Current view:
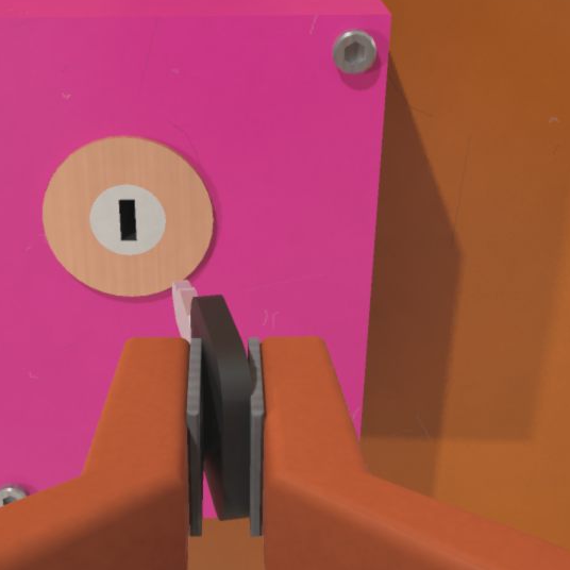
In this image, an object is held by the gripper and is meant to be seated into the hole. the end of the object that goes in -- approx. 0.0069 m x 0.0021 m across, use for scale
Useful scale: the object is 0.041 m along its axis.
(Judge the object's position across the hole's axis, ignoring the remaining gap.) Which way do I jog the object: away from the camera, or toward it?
away
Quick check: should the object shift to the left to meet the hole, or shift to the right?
It should shift to the left.
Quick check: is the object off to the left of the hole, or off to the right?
It's off to the right.
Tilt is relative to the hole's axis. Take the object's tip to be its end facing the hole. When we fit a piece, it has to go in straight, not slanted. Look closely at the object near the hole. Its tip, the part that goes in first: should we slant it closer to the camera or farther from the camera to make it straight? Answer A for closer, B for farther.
A
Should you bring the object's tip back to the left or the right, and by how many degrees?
The right, 10°
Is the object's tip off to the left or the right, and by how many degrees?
The left, 10°
